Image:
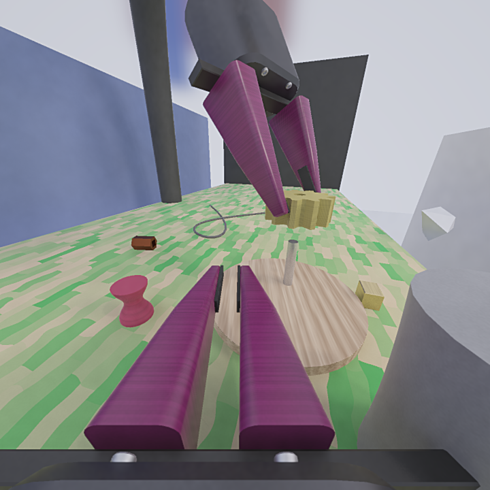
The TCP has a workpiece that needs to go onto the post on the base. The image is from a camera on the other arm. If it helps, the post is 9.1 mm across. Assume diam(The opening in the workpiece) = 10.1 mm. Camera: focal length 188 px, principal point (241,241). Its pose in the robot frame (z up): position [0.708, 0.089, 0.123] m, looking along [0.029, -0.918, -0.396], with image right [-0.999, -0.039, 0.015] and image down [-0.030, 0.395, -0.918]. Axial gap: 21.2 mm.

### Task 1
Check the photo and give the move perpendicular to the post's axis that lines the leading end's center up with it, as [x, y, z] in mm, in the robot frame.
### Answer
[0.0, -0.2, 0.0]
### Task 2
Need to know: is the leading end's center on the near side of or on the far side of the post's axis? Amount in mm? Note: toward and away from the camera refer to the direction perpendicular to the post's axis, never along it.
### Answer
Can't tell exactly from this view: probably between 3.0 mm to the near side and 8.0 mm to the far side. I'd look again from closer, or from another side.
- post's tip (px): (293,241)
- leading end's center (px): (296,219)
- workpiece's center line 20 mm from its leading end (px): (299,195)
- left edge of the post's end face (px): (288,240)
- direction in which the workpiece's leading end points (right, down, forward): [-0.01, 0.92, 0.40]
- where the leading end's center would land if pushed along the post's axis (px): (293,241)
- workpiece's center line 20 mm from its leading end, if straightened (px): (299,195)
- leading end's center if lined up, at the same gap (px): (296,219)
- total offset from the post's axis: 0.2 mm
